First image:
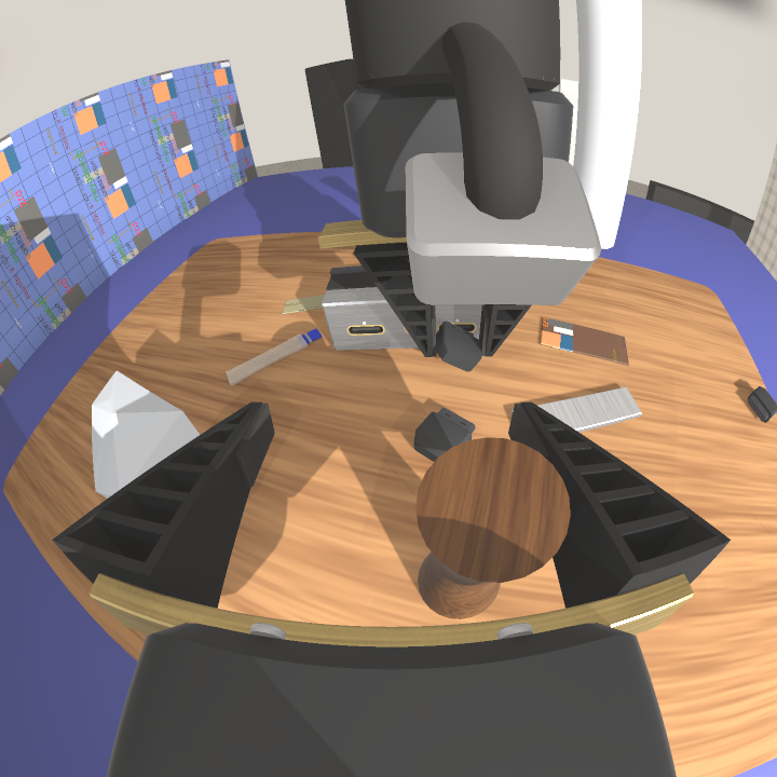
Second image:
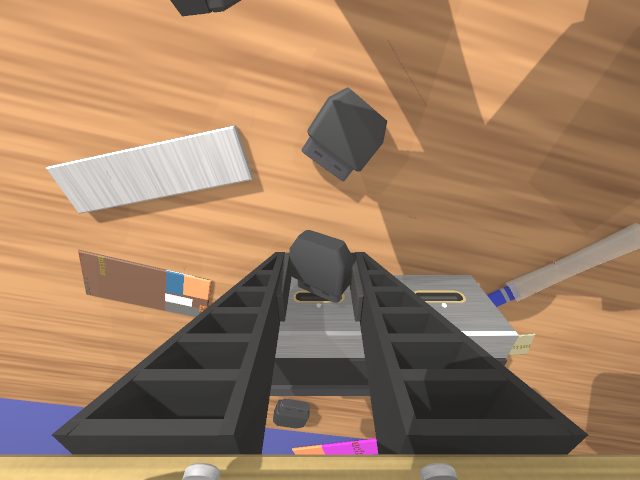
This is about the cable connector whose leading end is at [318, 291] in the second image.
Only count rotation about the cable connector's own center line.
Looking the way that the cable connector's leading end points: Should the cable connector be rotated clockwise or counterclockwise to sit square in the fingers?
Counterclockwise
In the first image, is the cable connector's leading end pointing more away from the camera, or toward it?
Away
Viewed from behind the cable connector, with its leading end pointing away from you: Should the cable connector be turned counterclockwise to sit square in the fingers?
Yes
